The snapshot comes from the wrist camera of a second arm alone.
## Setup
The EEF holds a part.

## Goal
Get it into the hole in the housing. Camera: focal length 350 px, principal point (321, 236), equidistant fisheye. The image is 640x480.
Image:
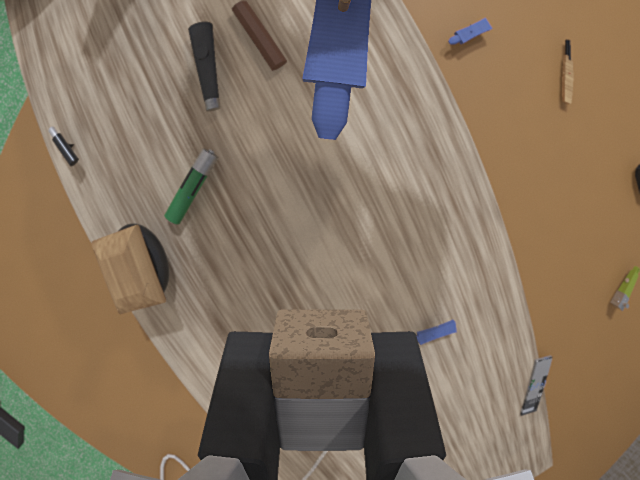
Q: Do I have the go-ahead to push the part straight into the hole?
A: Not yet. Tilt the part's back end 6° left, pivoting on its tip. Move the part 1 mm left and 1 mm closer to the camera. Then guide it straight in.
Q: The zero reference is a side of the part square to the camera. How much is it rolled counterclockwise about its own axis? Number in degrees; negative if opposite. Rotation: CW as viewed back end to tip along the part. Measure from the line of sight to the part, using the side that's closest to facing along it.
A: 2
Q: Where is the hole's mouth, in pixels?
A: (321, 332)
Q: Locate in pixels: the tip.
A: (327, 138)
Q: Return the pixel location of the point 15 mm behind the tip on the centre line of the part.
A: (339, 31)
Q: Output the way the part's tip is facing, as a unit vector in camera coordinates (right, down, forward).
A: [-0.11, 0.94, 0.33]
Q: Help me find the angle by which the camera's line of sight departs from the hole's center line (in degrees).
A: 54°
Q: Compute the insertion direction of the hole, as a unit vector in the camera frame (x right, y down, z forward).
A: [0.00, 0.94, 0.34]
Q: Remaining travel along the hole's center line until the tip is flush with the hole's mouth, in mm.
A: 30 mm
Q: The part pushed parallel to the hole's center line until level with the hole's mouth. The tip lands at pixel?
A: (326, 328)
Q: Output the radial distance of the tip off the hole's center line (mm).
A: 1 mm
